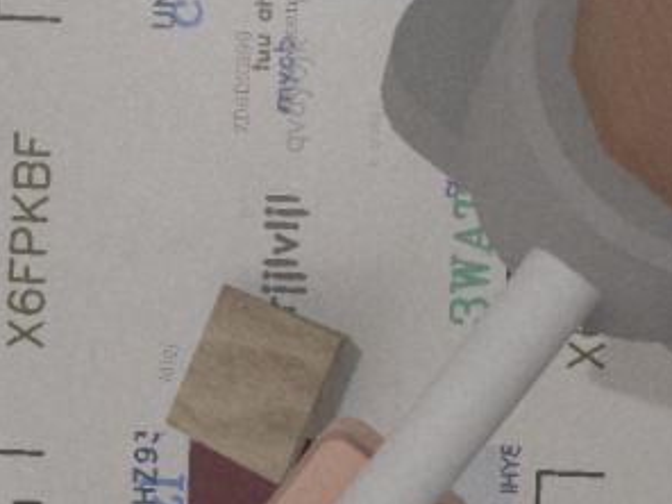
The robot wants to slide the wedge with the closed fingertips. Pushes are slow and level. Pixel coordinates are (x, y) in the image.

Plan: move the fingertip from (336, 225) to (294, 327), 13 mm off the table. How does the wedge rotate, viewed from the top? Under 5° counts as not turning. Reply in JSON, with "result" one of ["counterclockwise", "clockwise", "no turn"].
{"result": "no turn"}
